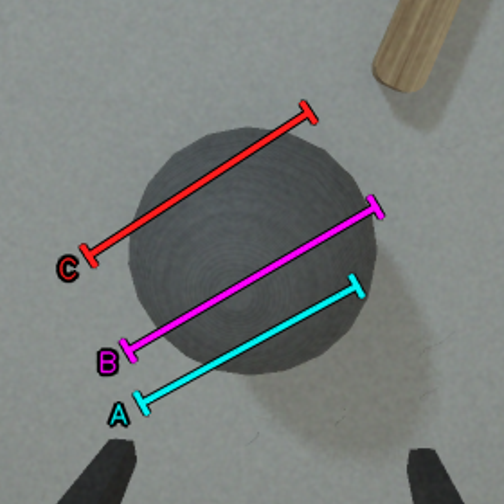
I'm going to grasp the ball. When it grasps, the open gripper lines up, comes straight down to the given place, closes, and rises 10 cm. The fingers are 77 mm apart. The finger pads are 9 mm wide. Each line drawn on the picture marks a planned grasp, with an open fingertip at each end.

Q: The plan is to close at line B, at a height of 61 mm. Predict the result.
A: It slips out of the fingers as they lift.
